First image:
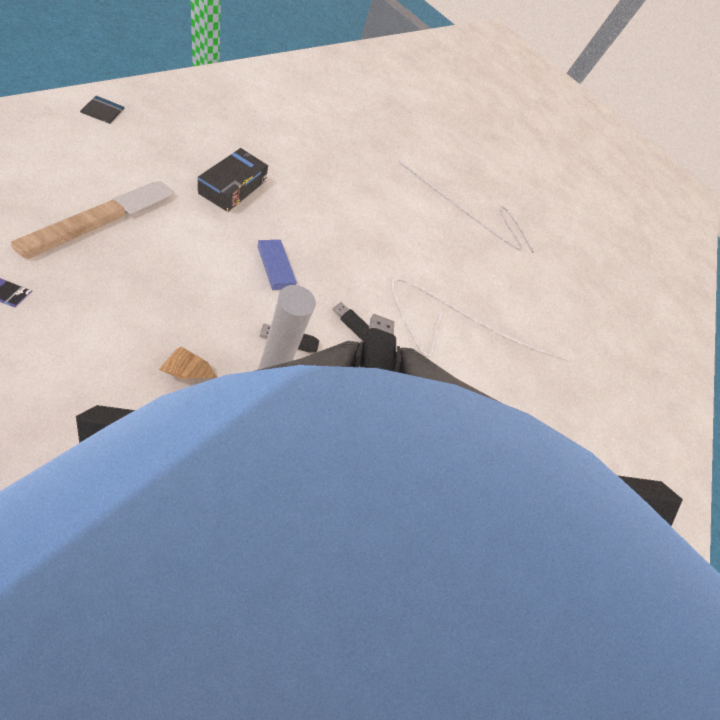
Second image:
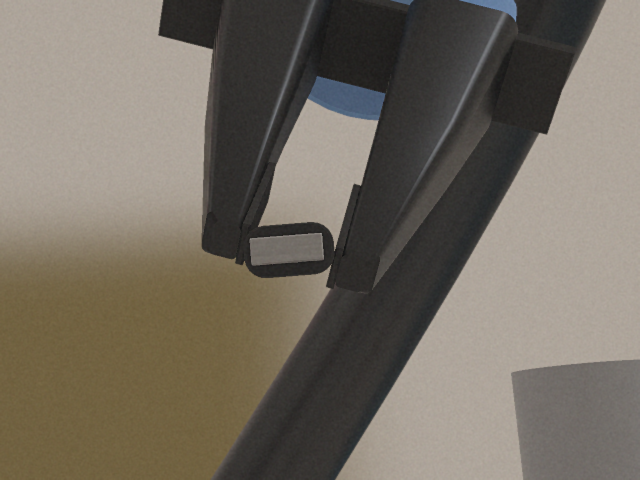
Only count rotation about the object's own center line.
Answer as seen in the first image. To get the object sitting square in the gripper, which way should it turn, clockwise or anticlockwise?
Anticlockwise

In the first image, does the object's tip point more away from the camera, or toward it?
Away

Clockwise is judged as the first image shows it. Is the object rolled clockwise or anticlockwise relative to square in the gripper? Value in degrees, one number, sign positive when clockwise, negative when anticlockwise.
19

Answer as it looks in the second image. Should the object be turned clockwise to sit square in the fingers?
Yes
